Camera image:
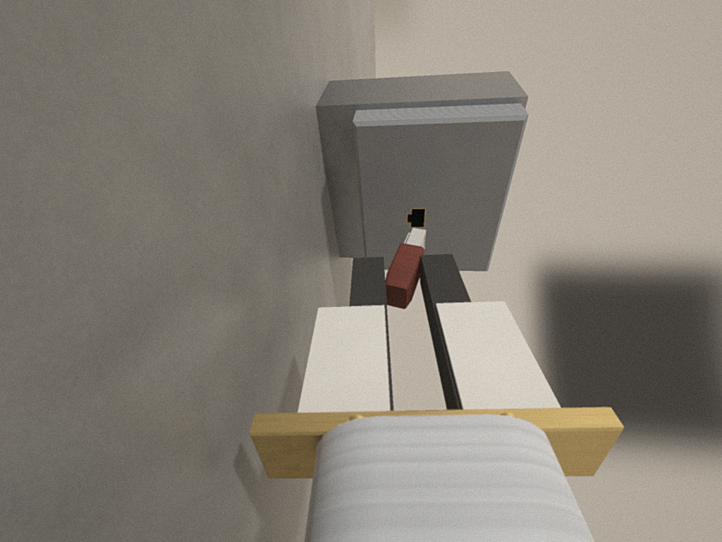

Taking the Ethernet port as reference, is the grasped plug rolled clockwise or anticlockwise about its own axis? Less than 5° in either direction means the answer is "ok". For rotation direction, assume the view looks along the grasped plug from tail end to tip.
ok

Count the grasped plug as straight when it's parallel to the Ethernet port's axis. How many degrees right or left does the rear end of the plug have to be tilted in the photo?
15.1° right.

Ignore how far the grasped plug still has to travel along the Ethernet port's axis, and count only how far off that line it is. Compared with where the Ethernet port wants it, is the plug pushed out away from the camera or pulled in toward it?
Pulled in
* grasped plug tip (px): (419,237)
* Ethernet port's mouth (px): (417,218)
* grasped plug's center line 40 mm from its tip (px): (396,294)
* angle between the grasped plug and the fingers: 22.6°
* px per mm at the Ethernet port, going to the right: 1.8
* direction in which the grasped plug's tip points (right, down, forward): [0.35, -0.67, 0.66]
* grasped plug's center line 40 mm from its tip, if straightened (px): (421,297)
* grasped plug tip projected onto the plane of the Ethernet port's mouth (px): (418,215)
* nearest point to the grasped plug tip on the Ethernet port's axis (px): (418,241)
